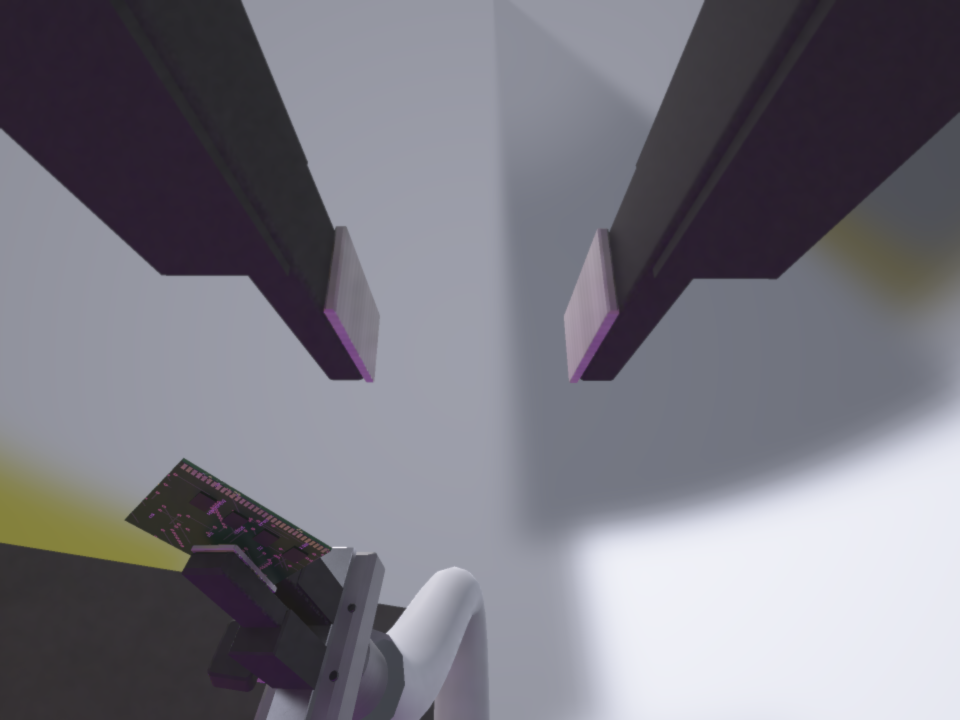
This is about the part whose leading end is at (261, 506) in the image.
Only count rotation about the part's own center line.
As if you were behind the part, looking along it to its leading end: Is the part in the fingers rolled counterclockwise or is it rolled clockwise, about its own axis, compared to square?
Counterclockwise

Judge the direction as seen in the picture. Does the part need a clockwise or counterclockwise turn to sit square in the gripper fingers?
Counterclockwise

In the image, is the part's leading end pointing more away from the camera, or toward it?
Toward
